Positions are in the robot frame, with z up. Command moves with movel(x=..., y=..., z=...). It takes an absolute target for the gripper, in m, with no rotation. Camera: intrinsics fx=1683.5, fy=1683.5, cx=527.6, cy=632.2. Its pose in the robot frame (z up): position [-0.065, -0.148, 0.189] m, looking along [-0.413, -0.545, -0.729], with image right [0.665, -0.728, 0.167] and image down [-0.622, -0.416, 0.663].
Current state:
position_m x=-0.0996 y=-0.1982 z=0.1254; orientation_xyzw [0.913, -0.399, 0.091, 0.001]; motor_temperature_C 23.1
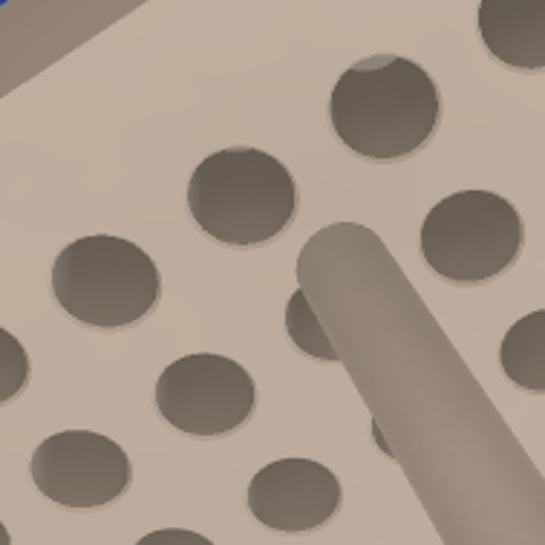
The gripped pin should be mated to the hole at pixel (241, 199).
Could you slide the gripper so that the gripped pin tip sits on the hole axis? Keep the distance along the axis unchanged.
movel(x=-0.1028, y=-0.1924, z=0.1254)

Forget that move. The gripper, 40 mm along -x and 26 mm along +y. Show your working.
Now at x=-0.0996 y=-0.1982 z=0.1254
Move by x=-0.0400 y=0.0260 z=0.0000
x: -0.0996 - 0.0400 = -0.1396
y: -0.1982 + 0.0260 = -0.1722
z: 0.1254 + 0.0000 = 0.1254
So: movel(x=-0.1396, y=-0.1722, z=0.1254)
